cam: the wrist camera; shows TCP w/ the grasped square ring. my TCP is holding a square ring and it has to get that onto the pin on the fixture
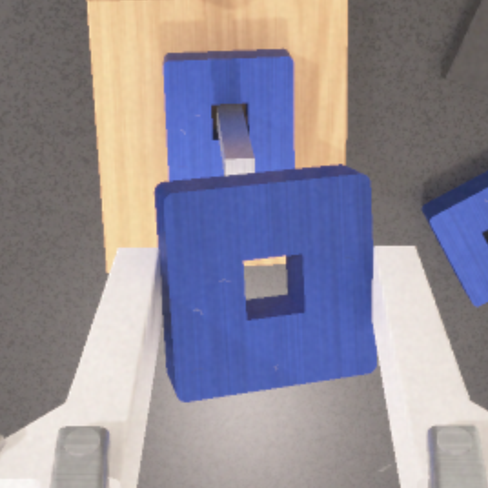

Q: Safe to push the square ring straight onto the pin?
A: Not yet. Tilt the square ring's back end 11° to the left and 8° away from the viewer, pivoting on its leading end. Then push it straight on.
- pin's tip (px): (240, 172)
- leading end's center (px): (258, 270)
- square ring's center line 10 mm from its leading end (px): (273, 285)
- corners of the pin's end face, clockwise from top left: (225, 159), (254, 158), (255, 185), (226, 187)
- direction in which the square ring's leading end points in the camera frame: [-0.25, -0.12, 0.96]
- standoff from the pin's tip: 55.2 mm
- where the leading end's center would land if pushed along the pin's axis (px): (239, 170)
